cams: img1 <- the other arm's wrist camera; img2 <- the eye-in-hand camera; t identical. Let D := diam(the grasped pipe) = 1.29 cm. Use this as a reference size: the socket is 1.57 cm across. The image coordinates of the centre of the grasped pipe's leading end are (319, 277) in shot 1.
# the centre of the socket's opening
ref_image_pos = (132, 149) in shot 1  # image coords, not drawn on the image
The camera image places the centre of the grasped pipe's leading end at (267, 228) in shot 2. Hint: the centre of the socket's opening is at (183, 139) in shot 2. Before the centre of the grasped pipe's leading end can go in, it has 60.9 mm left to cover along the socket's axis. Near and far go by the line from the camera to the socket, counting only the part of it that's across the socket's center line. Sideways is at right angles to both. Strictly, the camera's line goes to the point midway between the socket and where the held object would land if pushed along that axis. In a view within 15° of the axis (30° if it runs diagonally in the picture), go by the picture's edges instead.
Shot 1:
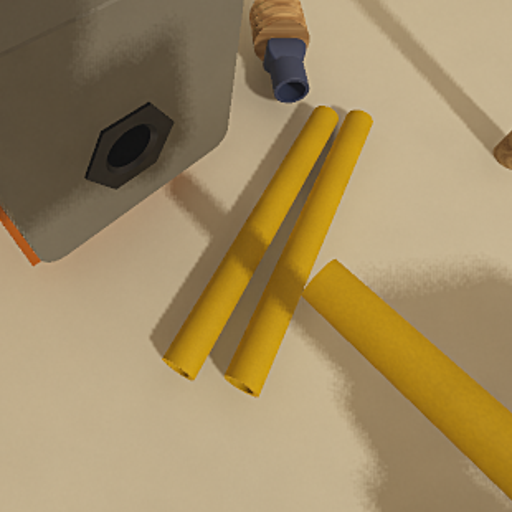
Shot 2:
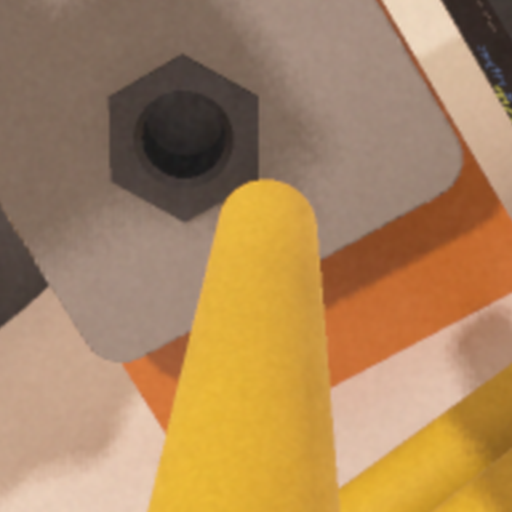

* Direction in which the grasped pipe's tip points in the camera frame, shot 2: [0.15, -0.08, 0.99]
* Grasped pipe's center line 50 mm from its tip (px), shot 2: (255, 377)
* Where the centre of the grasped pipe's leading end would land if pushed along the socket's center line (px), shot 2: (251, 124)
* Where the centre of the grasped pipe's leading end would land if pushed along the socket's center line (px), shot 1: (165, 136)
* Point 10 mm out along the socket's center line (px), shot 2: (182, 153)

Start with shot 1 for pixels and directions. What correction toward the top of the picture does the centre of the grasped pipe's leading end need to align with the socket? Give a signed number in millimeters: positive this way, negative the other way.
-9.7

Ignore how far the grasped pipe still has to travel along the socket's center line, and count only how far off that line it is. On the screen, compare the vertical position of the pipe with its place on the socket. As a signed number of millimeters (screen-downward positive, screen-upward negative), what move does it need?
+9.7 mm

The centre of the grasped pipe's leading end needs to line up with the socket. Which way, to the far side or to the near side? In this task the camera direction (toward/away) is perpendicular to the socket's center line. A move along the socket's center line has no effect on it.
Near side
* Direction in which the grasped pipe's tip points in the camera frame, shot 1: [-0.64, -0.59, 0.49]
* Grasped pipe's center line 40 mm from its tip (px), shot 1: (466, 413)
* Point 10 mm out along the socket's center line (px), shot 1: (154, 170)

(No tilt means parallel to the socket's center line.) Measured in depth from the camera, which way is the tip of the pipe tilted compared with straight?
Away from the camera

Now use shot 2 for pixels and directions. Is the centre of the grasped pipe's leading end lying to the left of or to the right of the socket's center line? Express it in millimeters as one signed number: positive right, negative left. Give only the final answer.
12.5

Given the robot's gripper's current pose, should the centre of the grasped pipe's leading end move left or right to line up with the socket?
Left
